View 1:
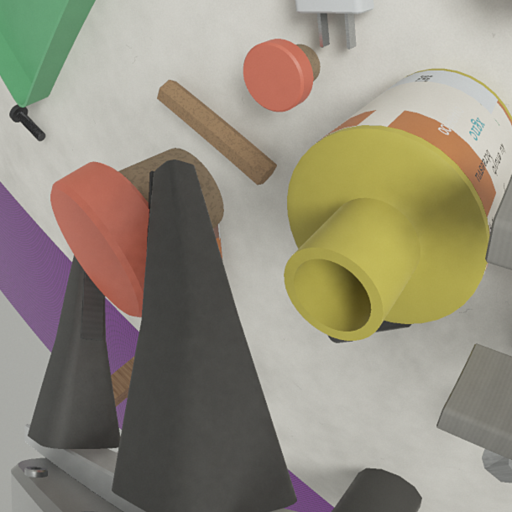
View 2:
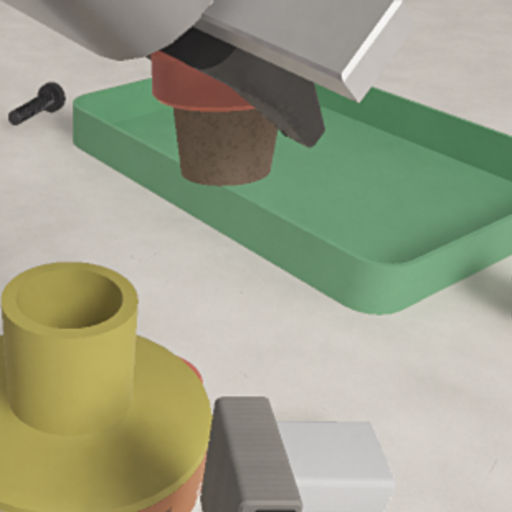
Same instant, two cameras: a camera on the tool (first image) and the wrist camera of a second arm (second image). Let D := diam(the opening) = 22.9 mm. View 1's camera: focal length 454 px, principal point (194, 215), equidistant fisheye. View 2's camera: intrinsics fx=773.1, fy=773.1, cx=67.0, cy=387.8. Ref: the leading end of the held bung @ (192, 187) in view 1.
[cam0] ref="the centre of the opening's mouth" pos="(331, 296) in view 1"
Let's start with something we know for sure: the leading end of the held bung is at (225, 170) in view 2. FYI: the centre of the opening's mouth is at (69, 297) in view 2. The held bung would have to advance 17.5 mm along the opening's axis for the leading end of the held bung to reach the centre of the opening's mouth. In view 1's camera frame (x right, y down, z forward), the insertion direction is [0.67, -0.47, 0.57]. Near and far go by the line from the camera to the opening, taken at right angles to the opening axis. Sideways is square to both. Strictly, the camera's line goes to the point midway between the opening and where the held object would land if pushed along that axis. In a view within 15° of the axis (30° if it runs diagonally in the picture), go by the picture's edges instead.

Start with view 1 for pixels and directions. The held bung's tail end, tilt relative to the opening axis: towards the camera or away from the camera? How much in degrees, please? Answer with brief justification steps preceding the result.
If it were straight, the held bung would be seen about 53° from end-on
It's seen about 62° from end-on
Its tail end leans 62 - 53 = 9° away from the camera, so its leading end points towards the camera
Answer: Away, 9°
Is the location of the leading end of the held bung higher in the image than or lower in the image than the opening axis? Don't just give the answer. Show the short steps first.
Leading end at (192, 187), opening at (331, 296)
Gap along the axis ≈ 17.5 mm
Pushed straight in, it lands at (240, 156)
Its miss has a component of 166.2 px up in the image
Scale that way ≈ 4.07 px/mm
Offset = 166.2 / 4.07 = 40.8 mm
Answer: Higher
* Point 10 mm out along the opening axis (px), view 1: (310, 321)
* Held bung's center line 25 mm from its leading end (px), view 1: (98, 249)
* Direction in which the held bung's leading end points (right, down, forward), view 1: [0.73, -0.51, 0.45]
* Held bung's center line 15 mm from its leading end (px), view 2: (227, 100)
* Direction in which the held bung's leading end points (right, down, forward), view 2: [0.09, 0.83, 0.55]
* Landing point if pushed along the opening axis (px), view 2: (215, 240)
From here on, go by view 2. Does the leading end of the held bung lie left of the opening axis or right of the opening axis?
Right
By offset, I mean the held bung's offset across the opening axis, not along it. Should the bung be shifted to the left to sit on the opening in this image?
Yes
